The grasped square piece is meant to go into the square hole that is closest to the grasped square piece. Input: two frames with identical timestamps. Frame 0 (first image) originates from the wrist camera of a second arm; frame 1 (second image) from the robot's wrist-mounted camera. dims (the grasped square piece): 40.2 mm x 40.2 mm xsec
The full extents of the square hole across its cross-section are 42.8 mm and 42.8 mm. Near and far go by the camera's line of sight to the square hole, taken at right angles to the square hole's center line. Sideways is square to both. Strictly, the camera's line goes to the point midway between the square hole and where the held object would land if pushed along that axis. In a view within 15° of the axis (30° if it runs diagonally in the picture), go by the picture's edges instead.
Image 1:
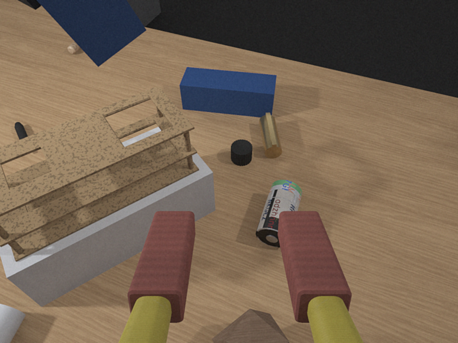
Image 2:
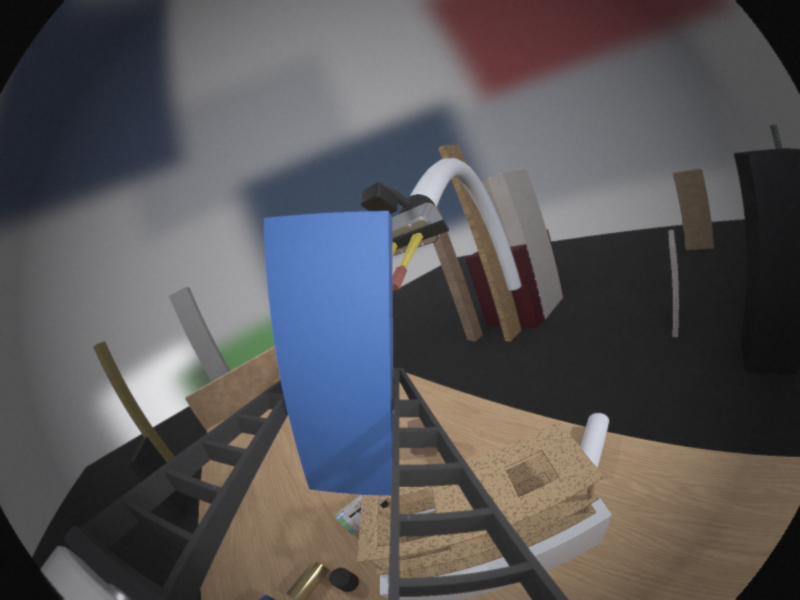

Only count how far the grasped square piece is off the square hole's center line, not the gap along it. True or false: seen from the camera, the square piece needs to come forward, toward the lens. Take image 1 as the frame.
True

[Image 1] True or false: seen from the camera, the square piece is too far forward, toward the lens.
False

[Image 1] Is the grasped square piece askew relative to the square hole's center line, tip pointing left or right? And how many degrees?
Right, 21°

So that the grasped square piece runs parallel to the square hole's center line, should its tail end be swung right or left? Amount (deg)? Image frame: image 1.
Right, 21°

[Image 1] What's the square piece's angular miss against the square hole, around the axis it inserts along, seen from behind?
2 degrees clockwise

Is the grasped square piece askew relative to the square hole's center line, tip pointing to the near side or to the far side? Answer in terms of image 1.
Far side
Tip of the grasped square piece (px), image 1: (111, 34)
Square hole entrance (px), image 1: (138, 120)
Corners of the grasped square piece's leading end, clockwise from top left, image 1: (79, 38), (124, 5), (146, 30), (98, 67)
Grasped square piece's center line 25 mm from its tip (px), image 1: (88, 4)
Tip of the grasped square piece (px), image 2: (355, 464)
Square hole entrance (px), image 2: (404, 516)
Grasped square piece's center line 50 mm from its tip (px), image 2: (345, 386)
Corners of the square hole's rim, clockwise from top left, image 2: (377, 499), (430, 486), (438, 533), (376, 546)
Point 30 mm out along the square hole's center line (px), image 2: (387, 494)
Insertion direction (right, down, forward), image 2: [0.37, 0.90, 0.23]
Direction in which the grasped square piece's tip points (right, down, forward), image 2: [0.00, 0.97, 0.24]
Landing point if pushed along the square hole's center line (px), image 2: (404, 526)
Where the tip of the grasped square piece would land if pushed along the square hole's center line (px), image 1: (134, 114)
